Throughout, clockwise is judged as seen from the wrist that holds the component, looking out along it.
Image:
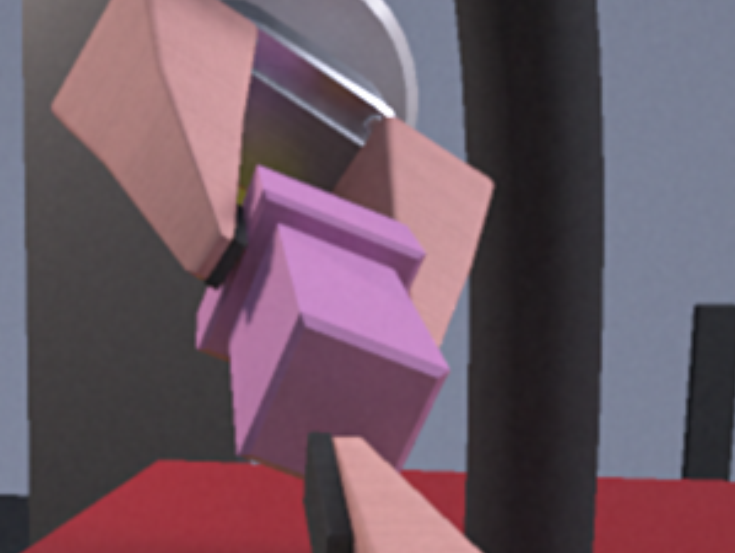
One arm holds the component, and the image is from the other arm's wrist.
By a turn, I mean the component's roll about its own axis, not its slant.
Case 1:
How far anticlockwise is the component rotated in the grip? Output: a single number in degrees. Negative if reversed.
-10

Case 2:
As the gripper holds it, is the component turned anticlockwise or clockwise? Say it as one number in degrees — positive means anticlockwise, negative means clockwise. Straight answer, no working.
-10
